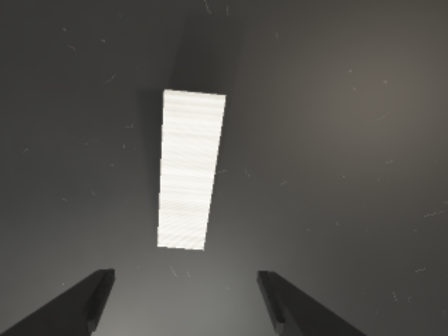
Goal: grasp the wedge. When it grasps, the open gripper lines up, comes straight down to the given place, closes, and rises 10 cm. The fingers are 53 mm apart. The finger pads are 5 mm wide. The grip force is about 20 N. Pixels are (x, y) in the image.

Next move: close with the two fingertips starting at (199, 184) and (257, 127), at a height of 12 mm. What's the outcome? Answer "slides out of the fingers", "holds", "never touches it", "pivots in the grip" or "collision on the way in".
collision on the way in
